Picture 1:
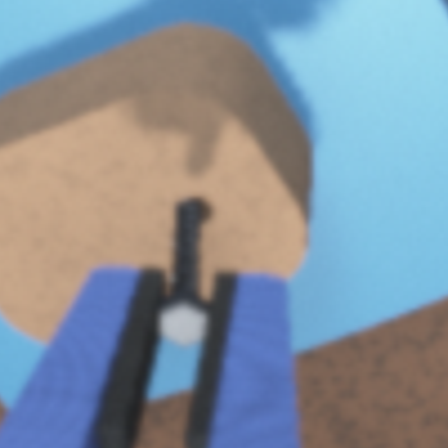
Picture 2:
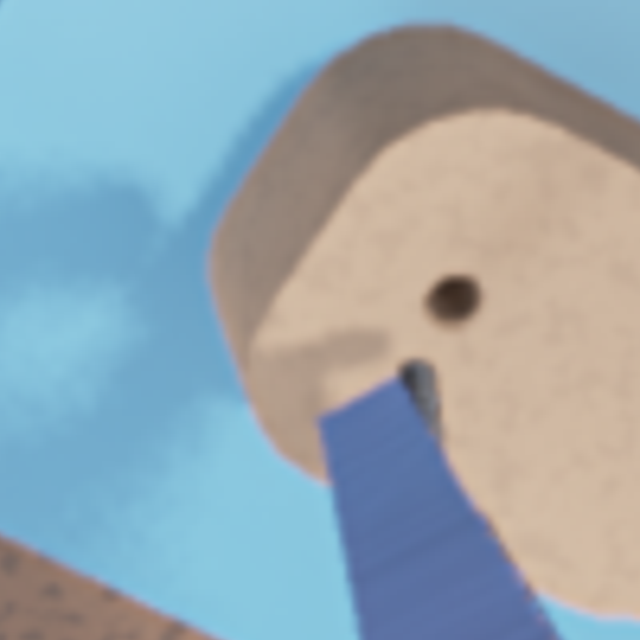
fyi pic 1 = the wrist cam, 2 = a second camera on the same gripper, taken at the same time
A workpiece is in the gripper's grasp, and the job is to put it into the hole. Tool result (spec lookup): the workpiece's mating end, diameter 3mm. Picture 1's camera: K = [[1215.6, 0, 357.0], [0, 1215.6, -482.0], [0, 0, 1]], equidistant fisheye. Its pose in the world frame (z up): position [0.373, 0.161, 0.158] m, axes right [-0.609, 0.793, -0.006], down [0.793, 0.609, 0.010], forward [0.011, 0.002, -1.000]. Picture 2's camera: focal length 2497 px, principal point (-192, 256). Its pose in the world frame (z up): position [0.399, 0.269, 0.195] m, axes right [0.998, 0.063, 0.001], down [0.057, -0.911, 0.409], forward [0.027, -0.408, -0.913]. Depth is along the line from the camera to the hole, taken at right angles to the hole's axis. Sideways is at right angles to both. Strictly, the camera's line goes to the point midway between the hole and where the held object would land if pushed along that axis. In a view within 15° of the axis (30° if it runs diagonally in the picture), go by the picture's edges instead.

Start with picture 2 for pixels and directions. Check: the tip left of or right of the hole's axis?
left
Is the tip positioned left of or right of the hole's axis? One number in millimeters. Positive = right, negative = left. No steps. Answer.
-4.9
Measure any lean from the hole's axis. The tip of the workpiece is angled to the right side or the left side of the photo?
It is angled to the right side.
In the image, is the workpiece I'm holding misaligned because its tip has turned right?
Yes
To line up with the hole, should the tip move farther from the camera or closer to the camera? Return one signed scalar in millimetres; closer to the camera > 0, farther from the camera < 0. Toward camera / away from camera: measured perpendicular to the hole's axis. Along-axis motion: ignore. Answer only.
0.1
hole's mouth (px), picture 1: (195, 212)
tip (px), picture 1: (187, 209)
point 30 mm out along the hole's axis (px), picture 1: (158, 368)
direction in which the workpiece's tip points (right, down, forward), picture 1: [-0.12, 0.12, 0.99]
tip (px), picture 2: (415, 375)
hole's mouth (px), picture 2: (456, 301)
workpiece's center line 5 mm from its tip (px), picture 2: (419, 406)
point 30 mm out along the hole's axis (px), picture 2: (572, 510)
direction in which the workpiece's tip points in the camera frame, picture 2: [0.18, -0.38, 0.91]
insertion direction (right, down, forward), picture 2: [0.00, -0.41, 0.91]
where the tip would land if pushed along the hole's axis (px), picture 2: (395, 333)
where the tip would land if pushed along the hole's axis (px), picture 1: (195, 179)
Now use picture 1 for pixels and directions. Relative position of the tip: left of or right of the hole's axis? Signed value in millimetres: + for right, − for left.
-1.0
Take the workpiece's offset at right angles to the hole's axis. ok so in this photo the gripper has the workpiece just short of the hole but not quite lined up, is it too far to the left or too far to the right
too far to the left
